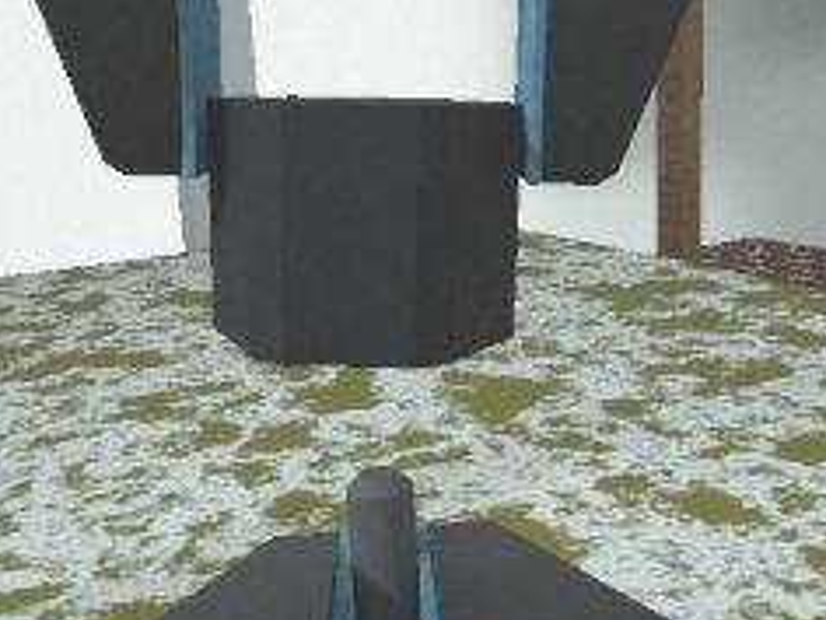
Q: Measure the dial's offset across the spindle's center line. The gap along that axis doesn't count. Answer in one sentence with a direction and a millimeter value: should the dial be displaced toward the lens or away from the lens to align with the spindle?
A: It should be displaced 3.7 mm toward the lens.
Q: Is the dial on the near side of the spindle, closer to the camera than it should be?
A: No
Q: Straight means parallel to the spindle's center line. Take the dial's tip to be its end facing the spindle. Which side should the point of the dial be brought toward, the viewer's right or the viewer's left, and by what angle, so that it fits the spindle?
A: The viewer's right, 4°
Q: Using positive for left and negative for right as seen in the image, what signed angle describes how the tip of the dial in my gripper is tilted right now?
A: 4°
